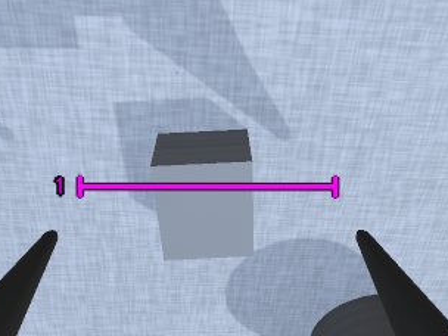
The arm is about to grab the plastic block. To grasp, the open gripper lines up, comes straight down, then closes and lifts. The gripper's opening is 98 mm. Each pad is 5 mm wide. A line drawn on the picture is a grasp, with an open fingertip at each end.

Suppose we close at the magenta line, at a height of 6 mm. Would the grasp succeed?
Yes
